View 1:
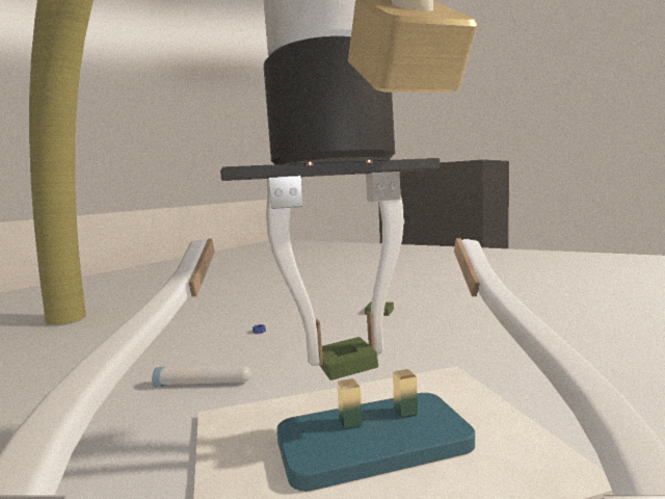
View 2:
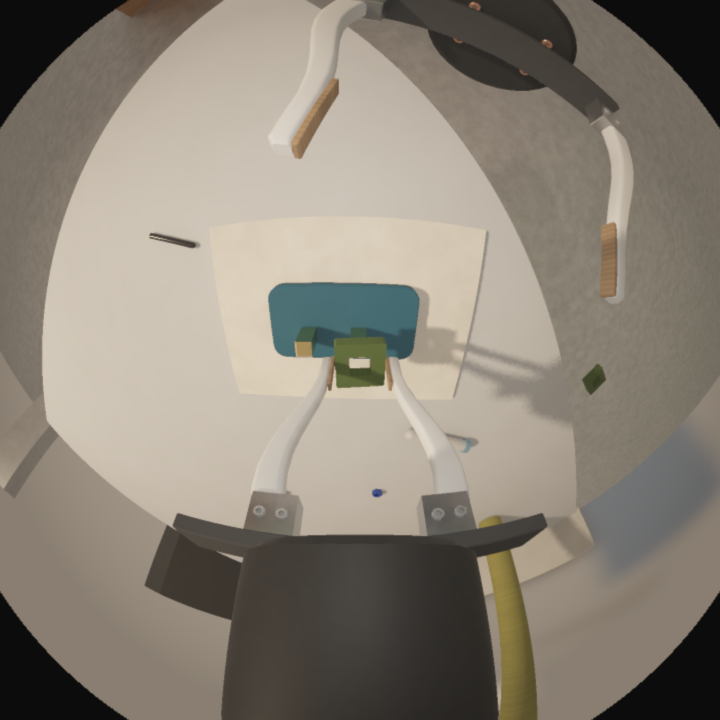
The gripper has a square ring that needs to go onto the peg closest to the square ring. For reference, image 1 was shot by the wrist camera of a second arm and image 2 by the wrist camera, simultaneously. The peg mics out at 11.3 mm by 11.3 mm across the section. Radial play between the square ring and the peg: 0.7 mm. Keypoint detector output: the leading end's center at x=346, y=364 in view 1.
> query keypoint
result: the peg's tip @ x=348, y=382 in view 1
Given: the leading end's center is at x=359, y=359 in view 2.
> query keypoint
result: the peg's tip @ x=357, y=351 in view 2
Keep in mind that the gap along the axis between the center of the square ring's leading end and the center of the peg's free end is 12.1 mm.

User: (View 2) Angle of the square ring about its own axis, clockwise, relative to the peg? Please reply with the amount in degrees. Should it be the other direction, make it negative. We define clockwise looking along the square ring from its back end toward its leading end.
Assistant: -2
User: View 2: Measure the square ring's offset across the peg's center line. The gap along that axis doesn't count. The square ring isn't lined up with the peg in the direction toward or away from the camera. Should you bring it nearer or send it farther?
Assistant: Farther
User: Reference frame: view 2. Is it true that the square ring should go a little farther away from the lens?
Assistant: Yes
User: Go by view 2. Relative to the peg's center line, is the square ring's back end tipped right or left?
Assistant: Right
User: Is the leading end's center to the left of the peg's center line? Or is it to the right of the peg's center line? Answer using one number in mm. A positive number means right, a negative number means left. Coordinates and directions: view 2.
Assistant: 0.9
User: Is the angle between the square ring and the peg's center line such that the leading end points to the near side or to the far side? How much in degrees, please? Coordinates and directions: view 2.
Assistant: 0°
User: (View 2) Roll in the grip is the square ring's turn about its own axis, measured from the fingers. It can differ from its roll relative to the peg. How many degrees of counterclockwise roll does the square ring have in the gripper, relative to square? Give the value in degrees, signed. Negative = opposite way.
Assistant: 0
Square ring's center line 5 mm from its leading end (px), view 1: x=345, y=356
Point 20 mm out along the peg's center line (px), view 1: x=346, y=350
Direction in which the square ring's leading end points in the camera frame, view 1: [0.14, 0.98, 0.16]
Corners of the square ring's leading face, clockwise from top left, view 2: x=333, y=338, x=384, y=336, x=382, y=377, x=336, y=380
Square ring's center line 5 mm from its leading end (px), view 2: x=359, y=363
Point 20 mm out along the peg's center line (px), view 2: x=357, y=367
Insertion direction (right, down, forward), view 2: [0.00, -0.51, 0.86]
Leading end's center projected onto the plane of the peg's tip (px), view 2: x=359, y=349
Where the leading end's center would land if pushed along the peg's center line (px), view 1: x=347, y=383
